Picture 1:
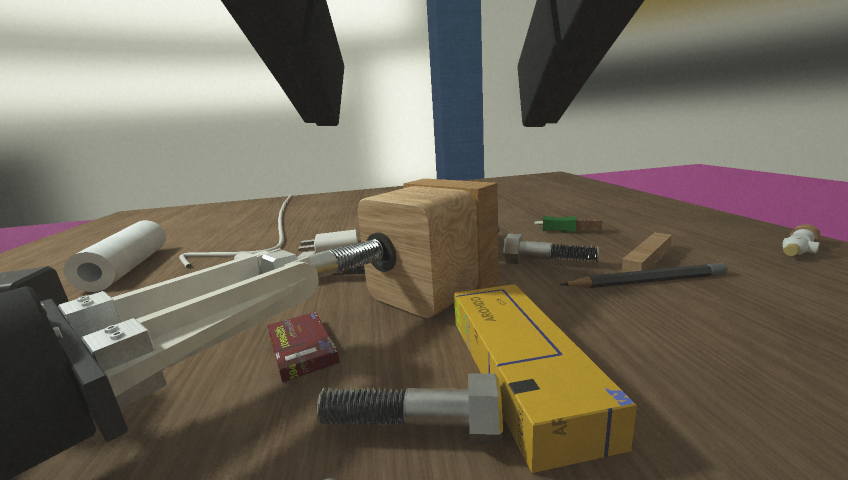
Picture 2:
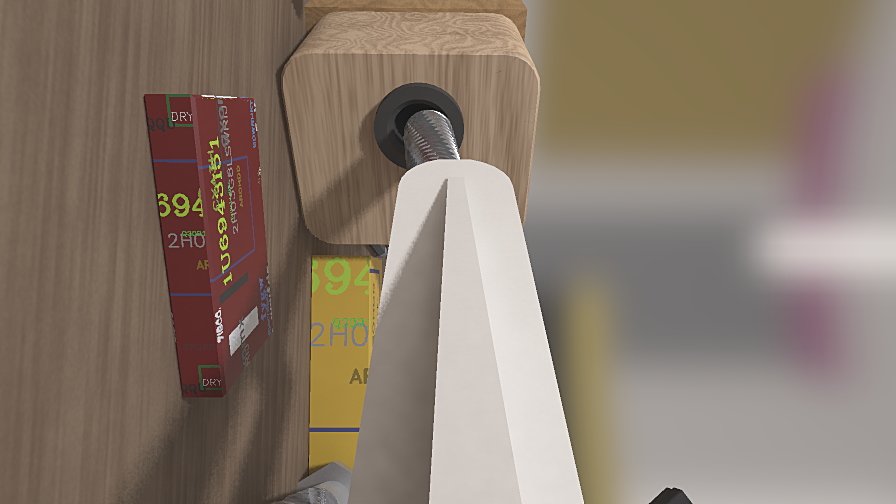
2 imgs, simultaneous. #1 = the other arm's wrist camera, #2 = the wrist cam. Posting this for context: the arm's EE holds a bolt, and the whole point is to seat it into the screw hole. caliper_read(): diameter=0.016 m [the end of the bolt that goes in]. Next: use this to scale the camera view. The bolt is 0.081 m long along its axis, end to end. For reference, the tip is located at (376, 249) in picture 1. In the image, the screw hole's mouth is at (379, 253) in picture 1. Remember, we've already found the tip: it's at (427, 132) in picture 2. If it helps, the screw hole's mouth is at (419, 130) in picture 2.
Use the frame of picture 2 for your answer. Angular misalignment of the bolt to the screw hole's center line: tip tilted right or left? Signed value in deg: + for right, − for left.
-5
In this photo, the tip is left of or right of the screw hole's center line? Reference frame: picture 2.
Right
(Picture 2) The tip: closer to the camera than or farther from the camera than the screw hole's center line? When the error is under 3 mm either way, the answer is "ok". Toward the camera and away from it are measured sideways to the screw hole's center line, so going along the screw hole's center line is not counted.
ok
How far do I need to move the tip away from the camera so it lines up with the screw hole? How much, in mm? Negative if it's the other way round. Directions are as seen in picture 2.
+0.3
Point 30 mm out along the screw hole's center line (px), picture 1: (345, 266)
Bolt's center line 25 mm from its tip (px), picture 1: (348, 257)
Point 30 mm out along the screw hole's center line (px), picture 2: (415, 173)
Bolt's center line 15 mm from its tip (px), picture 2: (431, 152)
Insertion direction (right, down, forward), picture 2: [-0.01, -0.58, 0.81]
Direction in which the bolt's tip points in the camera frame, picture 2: [-0.11, -0.58, 0.81]
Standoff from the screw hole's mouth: 1.6 mm
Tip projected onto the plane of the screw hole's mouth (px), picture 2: (427, 130)
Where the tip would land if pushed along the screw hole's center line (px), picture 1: (378, 249)
